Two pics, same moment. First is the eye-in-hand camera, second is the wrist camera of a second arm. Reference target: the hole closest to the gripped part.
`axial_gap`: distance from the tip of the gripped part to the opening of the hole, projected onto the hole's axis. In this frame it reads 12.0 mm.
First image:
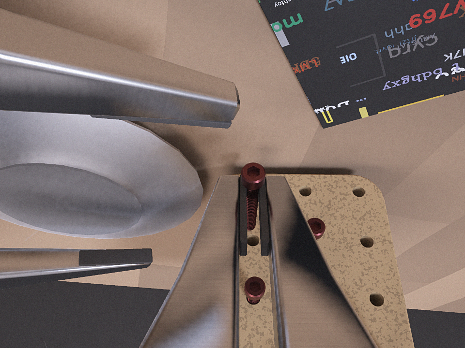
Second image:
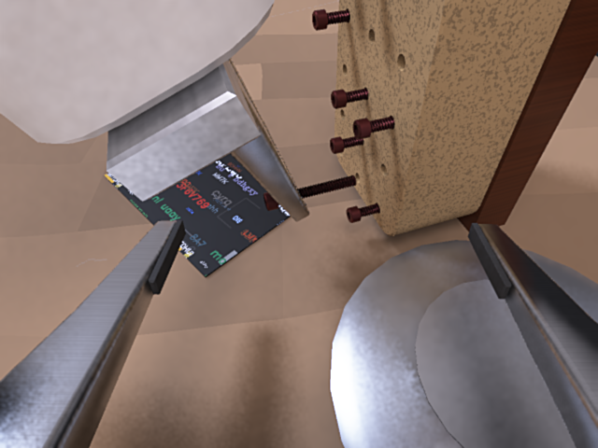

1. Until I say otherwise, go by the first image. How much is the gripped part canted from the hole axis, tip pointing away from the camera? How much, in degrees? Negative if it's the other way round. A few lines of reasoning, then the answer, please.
Tip at (249, 225)
30 mm back along its center line: (253, 176)
If it were straight, that would be at (253, 176)
The difference has a component of 0.3 px further from the camera
At about 3.36 px/mm, that's 0.3 / 3.36 = 0.1 mm
Its tail end leans asin(0.1 / 30) = 0° that way
Final answer: 0
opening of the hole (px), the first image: (252, 240)
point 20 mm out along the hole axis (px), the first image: (255, 214)
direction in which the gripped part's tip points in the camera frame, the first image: [0.00, 0.52, 0.85]
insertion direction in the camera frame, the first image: [0.00, 0.52, 0.85]
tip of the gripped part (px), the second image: (354, 180)
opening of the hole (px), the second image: (383, 169)
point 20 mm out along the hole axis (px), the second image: (331, 182)
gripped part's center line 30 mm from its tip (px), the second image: (271, 200)
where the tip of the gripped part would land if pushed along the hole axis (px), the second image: (385, 172)
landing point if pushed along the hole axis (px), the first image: (248, 239)
